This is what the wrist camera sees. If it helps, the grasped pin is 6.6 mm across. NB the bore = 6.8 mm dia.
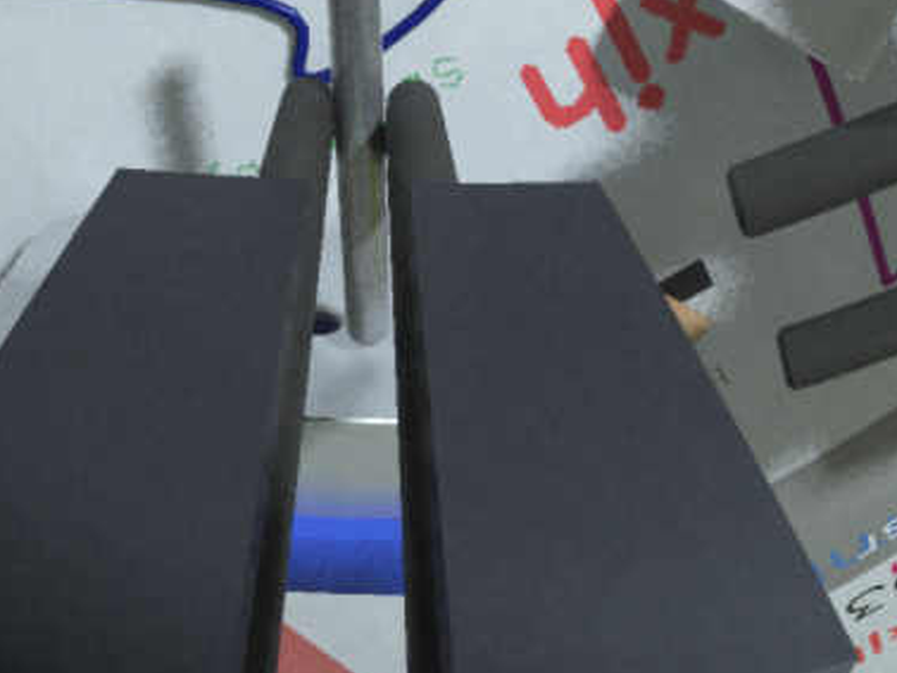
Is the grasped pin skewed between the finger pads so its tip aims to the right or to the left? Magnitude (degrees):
4° right

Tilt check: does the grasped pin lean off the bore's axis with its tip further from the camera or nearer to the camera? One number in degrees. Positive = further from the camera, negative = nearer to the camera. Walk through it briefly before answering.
Tip at (368, 341)
50 mm back along its center line: (355, 36)
If it were straight, that would be at (381, 28)
The difference has a component of 7.0 px nearer to the camera
At about 2.39 px/mm, that's 7.0 / 2.39 = 2.9 mm
Its back end leans asin(2.9 / 50) = 3° that way, so its tip points further from the camera
Final answer: +3

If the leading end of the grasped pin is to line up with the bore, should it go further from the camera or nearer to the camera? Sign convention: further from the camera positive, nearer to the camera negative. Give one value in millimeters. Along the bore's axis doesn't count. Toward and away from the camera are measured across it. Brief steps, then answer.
Tip at (368, 341), bore at (319, 320)
Gap along the axis ≈ 2.6 mm
Pushed straight in, it lands at (368, 354)
Its miss has a component of 32.9 px nearer to the camera
Scale that way ≈ 3.85 px/mm
Offset = 32.9 / 3.85 = 8.5 mm
Final answer: +8.5

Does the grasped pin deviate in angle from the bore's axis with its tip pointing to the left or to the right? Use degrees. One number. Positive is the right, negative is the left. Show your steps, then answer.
Tip at (368, 341)
50 mm back along its center line: (355, 36)
If it were straight, that would be at (381, 28)
The difference has a component of 25.9 px to the left
At about 7.98 px/mm, that's 25.9 / 7.98 = 3.2 mm
Its back end leans asin(3.2 / 50) = 4° that way, so its tip points to the right
Final answer: +4
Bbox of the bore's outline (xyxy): [298, 307, 340, 332]
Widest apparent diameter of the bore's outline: 42 px
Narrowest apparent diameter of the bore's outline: 25 px
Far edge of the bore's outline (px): (320, 307)
